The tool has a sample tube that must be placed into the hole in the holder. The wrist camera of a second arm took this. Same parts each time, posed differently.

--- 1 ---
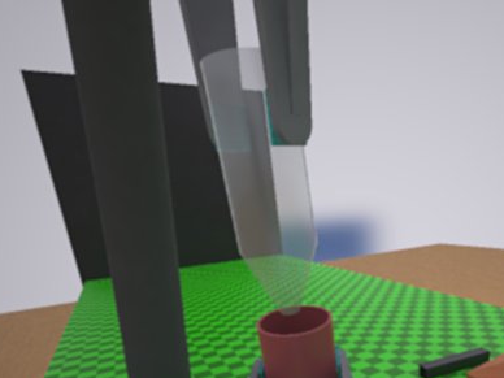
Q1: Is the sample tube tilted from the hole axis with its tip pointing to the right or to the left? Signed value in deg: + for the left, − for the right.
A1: -1.5

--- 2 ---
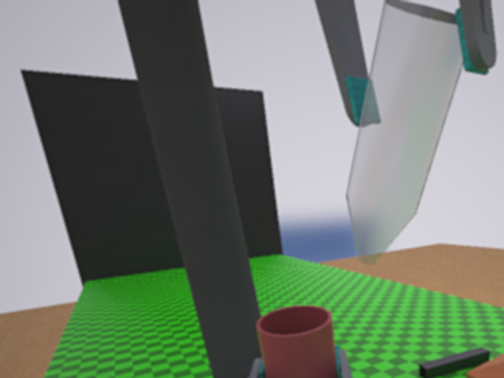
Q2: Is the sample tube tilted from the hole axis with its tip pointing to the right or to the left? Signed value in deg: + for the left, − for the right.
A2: +14.5

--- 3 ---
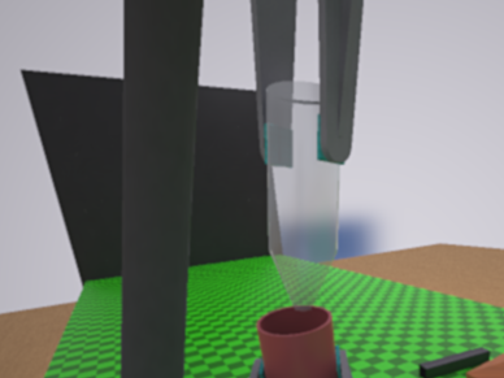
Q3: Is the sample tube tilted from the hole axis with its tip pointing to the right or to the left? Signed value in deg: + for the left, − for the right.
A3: +7.8

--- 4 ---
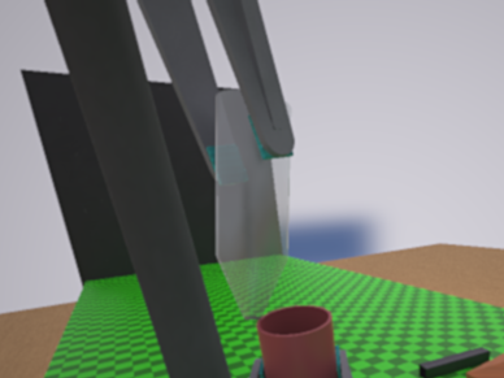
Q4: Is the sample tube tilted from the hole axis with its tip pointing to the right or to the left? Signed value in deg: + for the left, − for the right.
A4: +10.1

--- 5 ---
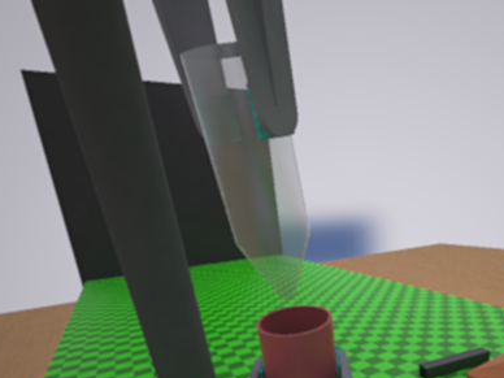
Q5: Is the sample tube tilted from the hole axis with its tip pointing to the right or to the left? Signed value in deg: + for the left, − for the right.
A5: -4.9

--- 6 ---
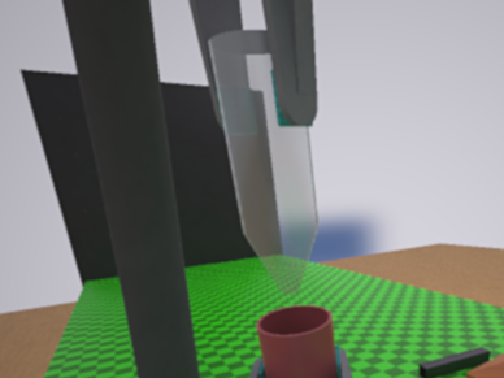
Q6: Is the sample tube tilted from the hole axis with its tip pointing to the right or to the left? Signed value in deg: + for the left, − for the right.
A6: 0.0

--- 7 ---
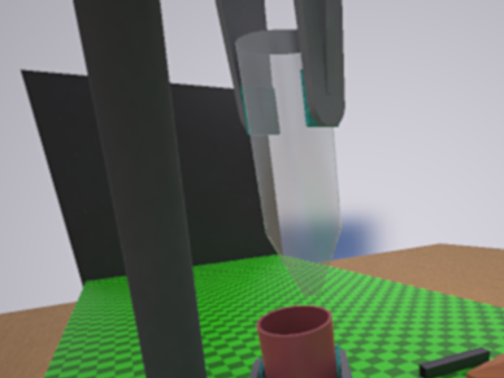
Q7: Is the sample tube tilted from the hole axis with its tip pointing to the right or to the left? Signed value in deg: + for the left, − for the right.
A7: 0.0

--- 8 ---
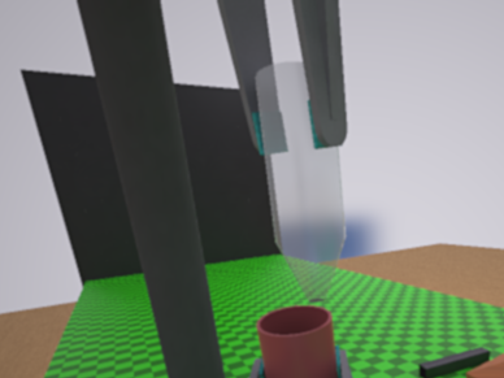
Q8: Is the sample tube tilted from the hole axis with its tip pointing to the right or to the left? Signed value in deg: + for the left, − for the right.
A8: +1.0
